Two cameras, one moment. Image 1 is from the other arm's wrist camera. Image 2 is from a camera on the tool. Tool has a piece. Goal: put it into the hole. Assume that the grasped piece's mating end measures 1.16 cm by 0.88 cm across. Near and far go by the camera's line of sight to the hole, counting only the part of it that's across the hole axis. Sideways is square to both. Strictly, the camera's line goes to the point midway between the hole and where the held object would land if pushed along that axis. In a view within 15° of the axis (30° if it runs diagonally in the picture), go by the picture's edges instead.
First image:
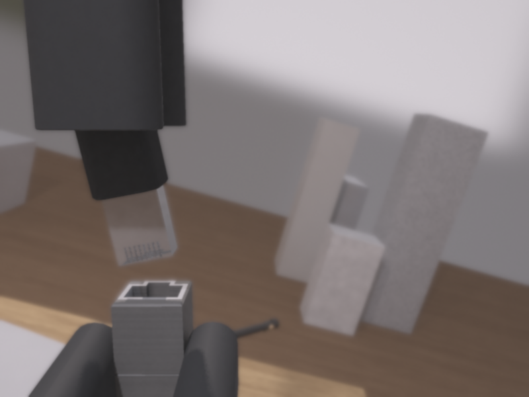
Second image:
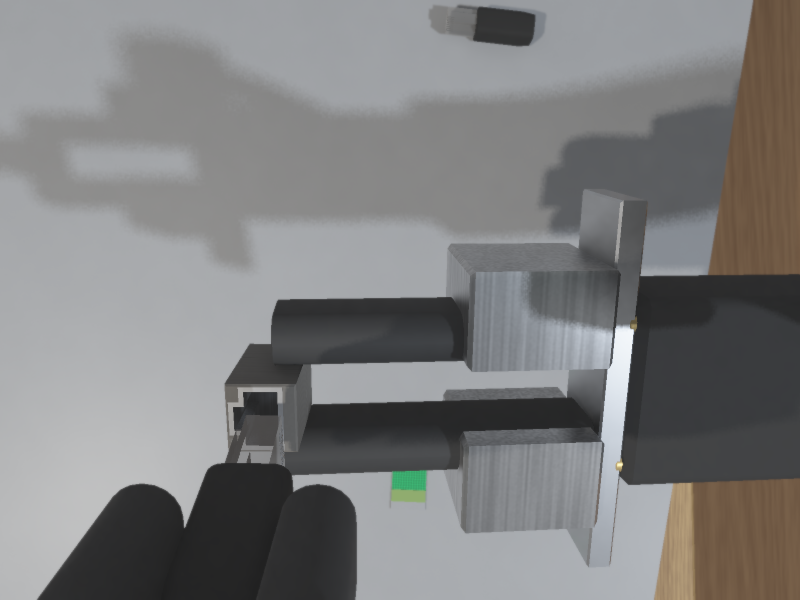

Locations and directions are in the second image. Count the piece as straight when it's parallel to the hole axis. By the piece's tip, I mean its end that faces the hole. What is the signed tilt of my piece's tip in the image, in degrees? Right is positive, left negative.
-4°
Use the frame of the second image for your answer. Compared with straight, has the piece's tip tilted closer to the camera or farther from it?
Closer to the camera.
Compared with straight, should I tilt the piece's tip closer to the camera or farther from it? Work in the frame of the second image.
Farther from the camera.
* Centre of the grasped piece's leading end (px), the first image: (149, 257)
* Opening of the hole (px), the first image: (154, 291)
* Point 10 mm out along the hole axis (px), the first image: (152, 249)
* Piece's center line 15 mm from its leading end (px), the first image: (133, 190)
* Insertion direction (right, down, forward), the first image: [0.00, 0.98, 0.18]
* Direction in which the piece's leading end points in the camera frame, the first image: [0.18, 0.97, 0.18]
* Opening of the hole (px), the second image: (261, 419)
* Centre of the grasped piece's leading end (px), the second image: (266, 439)
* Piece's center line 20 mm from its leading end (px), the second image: (245, 514)
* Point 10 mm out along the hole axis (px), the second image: (251, 441)
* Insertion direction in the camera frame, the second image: [-0.01, -0.26, 0.97]
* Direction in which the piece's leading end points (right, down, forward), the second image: [-0.01, -0.43, 0.90]
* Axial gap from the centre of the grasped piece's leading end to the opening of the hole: 8.9 mm
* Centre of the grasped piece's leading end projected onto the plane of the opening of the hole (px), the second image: (274, 419)
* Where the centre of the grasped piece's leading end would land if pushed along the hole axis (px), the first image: (151, 296)
